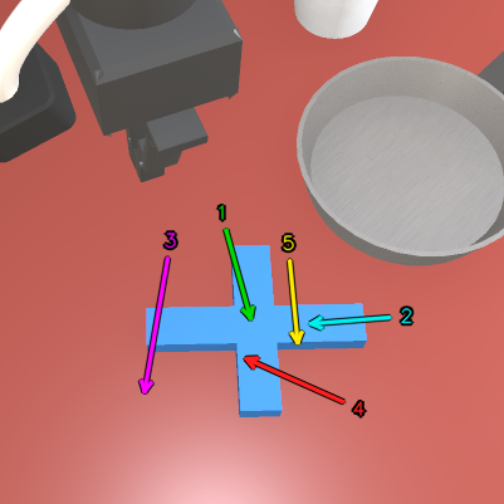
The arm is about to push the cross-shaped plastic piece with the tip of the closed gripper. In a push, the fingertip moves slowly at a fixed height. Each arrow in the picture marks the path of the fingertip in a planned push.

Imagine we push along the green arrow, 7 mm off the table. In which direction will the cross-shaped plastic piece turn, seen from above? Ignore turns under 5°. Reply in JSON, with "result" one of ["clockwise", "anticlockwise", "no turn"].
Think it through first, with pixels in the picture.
The push goes from (226, 230) to (250, 318).
In the picture, it goes mostly down.
The center of mass is at (254, 328).
The push's line passes through the center of mass.
Pushing down, through the center of mass, slides it with almost no turn.
Answer: {"result": "no turn"}
